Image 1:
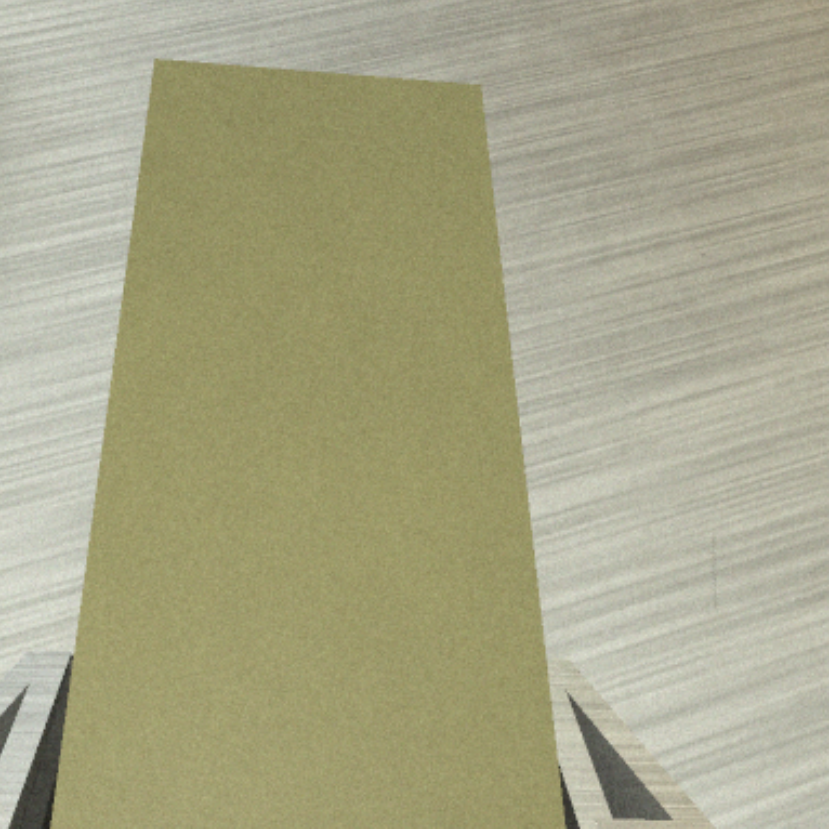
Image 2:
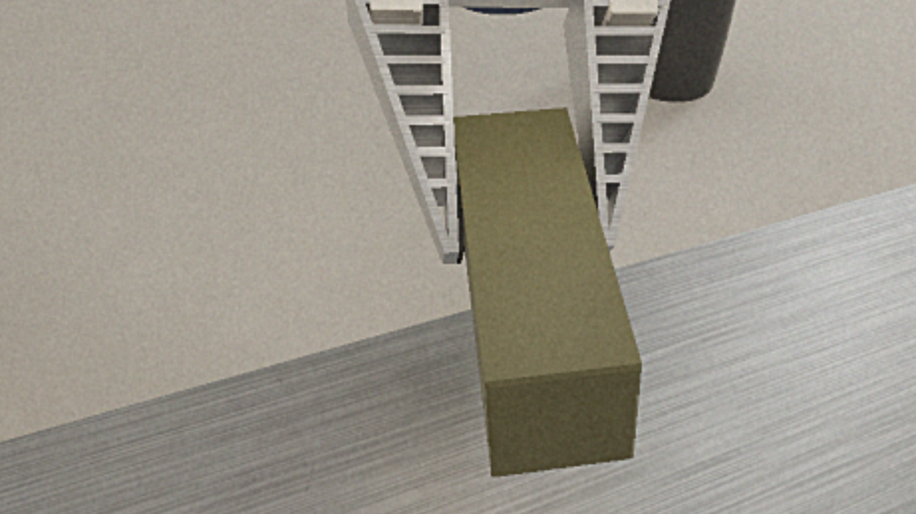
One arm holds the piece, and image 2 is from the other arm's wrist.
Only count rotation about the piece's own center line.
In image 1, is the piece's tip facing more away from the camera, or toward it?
away
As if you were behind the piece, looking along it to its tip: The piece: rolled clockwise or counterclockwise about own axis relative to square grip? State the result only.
clockwise
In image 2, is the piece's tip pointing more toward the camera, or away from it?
toward
